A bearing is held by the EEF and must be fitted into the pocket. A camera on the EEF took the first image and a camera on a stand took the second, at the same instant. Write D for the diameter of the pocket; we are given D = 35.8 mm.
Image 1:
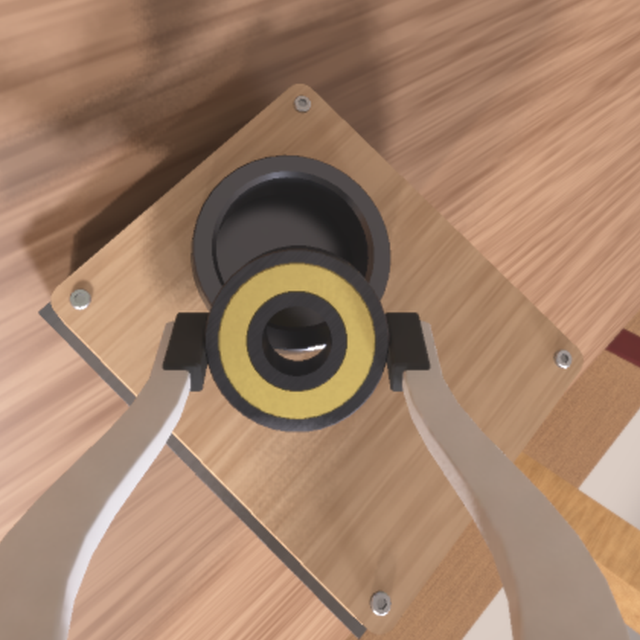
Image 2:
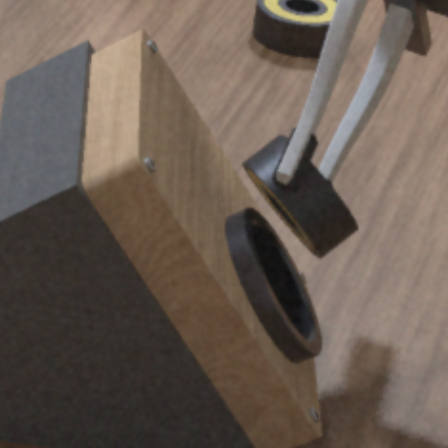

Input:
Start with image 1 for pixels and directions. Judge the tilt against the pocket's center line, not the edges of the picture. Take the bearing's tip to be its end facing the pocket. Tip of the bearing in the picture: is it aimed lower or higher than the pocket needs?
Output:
higher

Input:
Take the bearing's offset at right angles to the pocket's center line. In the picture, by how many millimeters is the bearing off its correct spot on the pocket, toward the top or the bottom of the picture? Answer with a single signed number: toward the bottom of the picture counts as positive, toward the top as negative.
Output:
+19 mm

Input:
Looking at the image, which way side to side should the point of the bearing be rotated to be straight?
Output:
Left

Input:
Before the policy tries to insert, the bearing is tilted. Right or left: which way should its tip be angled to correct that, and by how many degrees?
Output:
Left, 12 degrees
